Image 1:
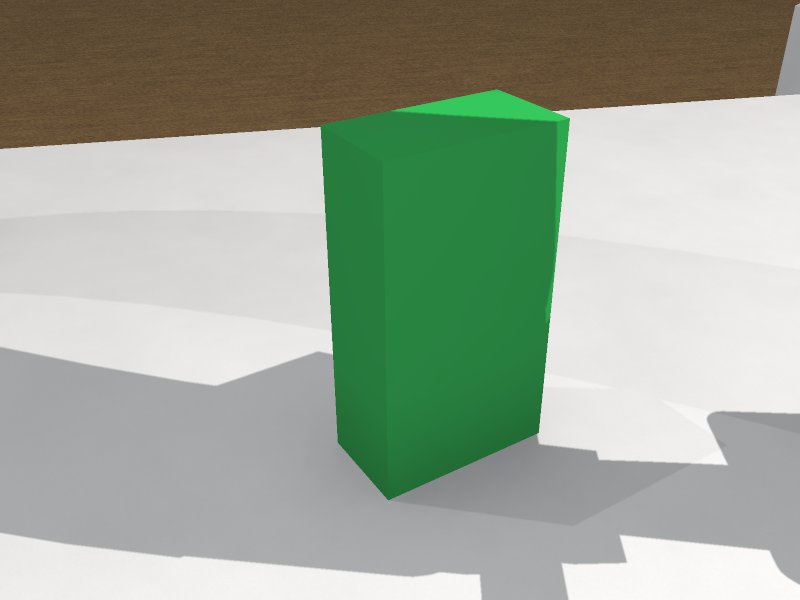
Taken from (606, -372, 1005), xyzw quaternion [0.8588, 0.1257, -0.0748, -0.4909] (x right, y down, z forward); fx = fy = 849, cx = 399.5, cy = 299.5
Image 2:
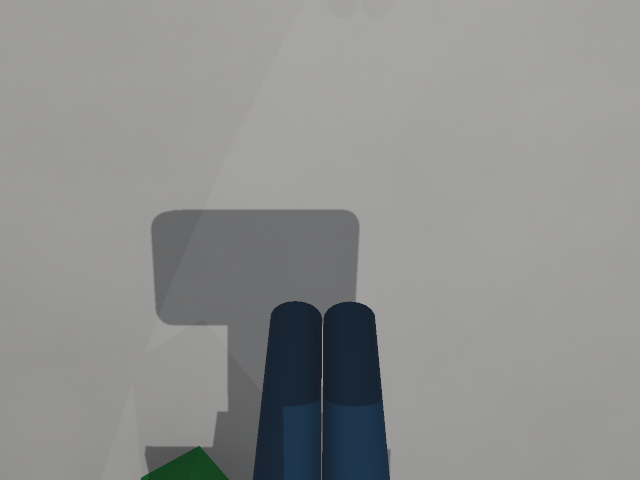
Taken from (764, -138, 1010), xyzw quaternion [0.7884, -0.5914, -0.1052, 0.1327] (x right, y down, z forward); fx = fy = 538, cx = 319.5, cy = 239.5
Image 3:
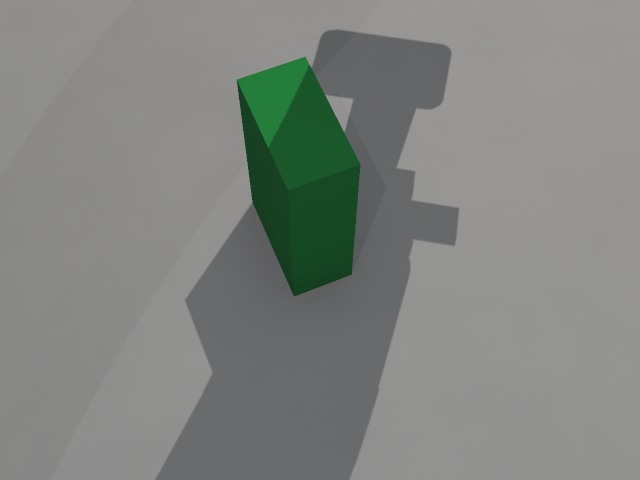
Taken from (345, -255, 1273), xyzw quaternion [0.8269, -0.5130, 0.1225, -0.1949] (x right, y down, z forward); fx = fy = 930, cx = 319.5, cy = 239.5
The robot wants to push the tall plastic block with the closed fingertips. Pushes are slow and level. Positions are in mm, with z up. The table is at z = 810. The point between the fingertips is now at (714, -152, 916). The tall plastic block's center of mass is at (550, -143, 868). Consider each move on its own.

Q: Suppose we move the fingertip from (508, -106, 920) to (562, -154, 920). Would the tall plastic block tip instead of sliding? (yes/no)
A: yes

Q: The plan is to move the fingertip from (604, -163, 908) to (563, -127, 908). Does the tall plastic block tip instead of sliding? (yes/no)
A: yes
